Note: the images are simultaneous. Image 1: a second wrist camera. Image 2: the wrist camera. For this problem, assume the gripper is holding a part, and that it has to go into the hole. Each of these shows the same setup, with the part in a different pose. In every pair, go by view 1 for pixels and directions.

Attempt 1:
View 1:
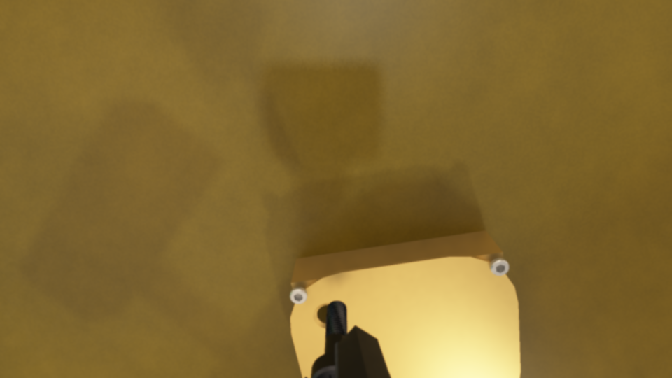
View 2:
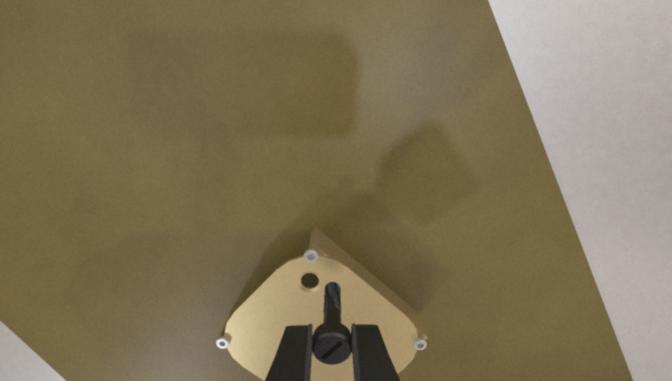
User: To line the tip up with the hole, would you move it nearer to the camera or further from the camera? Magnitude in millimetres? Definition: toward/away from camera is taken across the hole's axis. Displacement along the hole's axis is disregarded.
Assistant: further, 9.4 mm
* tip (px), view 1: (337, 308)
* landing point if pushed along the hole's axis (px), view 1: (337, 291)
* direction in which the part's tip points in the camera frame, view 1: [0.02, -0.33, 0.95]

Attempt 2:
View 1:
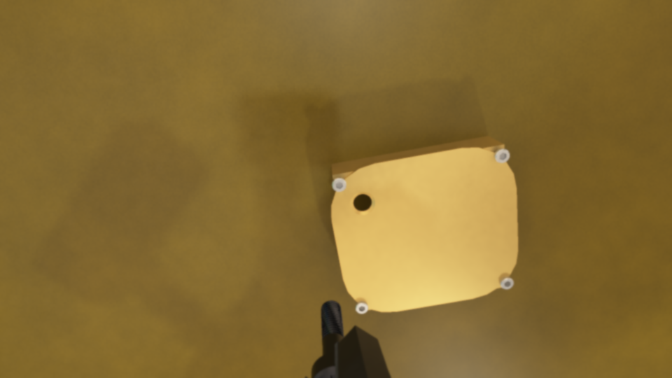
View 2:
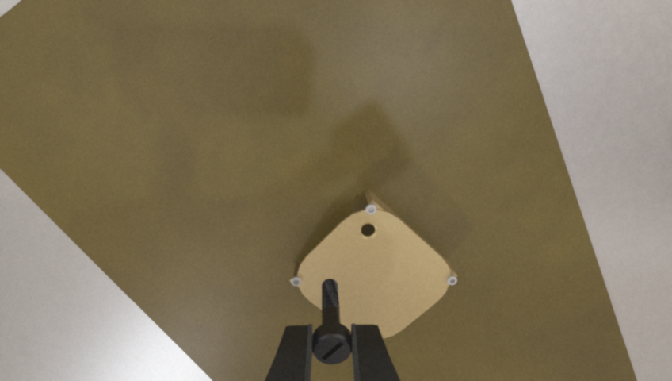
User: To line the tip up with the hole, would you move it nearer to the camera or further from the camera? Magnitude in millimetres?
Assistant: nearer, 12.9 mm
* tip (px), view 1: (330, 308)
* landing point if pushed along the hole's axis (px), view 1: (328, 238)
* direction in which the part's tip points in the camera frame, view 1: [-0.06, -0.33, 0.94]
